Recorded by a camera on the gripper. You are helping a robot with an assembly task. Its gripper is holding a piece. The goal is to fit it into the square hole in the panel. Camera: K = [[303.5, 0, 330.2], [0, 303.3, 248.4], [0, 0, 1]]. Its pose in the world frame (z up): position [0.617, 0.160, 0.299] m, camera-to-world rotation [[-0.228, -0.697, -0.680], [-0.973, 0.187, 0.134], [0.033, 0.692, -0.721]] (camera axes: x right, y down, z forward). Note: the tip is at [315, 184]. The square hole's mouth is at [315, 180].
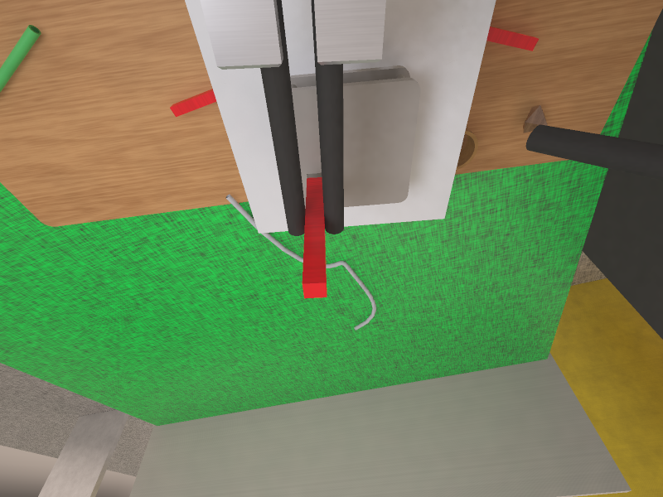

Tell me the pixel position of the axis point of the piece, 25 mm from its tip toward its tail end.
[315, 211]
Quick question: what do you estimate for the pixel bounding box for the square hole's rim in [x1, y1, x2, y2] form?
[307, 173, 324, 187]
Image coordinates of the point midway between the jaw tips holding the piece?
[316, 228]
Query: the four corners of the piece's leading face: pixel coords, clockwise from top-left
[306, 177], [322, 177], [323, 190], [308, 191]
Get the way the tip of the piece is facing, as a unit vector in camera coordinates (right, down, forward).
[-0.03, -0.69, 0.72]
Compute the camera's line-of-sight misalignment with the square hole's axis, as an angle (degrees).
31.1
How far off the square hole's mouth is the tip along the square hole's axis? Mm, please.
8.6 mm
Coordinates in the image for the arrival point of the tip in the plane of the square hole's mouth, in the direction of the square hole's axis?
[315, 176]
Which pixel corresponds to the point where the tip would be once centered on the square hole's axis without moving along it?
[315, 188]
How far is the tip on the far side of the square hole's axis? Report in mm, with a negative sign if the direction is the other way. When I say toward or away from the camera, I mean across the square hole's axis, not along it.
-2.8
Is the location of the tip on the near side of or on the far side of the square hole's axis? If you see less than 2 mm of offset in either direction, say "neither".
Near side
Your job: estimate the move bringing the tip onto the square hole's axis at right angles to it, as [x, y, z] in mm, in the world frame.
[-2.8, 0.5, 0.0]
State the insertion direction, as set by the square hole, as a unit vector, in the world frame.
[0.00, 0.00, -1.00]
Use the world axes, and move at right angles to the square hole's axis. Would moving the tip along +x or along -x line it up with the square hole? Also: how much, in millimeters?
2.8 mm -x
